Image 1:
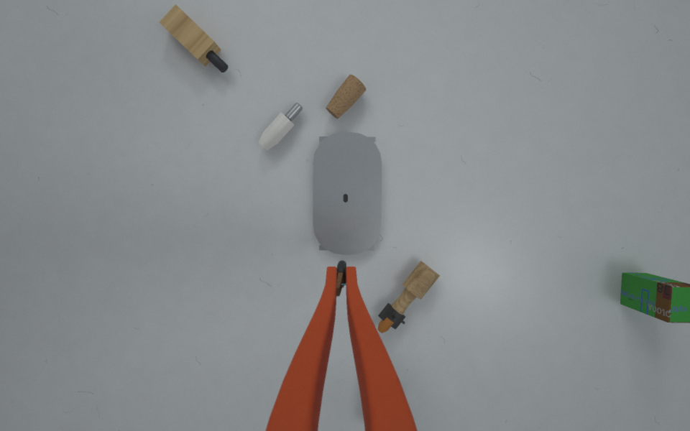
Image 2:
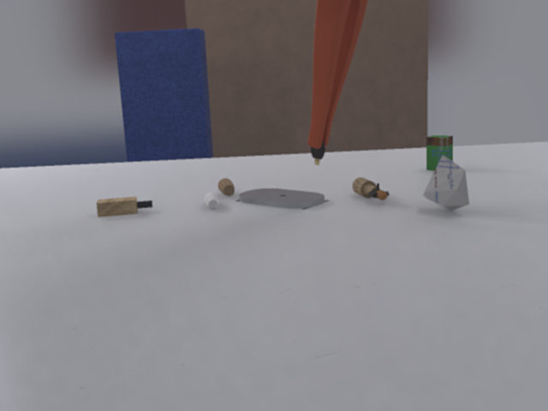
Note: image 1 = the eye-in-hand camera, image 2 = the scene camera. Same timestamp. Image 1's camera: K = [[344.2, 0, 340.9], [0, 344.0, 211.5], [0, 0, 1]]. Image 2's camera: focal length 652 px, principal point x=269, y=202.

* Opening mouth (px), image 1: x=345, y=198
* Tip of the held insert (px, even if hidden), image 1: x=343, y=265
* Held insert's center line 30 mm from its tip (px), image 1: x=338, y=288
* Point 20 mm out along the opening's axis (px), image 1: x=345, y=198
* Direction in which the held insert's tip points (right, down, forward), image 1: [0.08, -0.19, 0.98]
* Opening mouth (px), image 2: x=282, y=195
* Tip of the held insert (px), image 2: x=317, y=164
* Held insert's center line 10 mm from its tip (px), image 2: x=317, y=152
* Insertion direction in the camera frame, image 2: [0.05, 0.97, 0.22]
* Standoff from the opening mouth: 28 mm
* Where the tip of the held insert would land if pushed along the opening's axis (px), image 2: x=318, y=199
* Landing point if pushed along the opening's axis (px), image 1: x=343, y=255
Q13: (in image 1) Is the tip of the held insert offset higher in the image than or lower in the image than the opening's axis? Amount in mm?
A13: Lower, 35 mm
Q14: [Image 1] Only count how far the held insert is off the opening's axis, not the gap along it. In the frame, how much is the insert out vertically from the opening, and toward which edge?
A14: 35 mm, toward the bottom edge
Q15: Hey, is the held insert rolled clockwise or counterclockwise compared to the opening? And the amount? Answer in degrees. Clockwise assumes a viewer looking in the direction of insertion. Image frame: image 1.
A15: Hard to tell from this view: probably between 4.0° clockwise and 31.0° counterclockwise. I'd look again from closer, or from another side.
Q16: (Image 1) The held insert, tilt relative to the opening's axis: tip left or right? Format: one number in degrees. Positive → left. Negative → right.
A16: -4.5
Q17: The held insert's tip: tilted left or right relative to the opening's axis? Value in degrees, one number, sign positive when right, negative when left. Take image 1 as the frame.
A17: 4.5
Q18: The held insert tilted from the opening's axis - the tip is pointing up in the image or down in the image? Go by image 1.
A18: Up
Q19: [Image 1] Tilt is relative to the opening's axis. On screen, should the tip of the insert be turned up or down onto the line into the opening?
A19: down
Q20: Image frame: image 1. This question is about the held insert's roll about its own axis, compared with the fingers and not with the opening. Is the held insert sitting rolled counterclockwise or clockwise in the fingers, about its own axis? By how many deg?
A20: Unclear from this view: somewhere between 20.0° clockwise and 15.0° counterclockwise. I'd look again from closer, or from another side.
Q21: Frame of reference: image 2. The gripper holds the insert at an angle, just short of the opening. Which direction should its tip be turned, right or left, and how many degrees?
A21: Right, 4.2 degrees
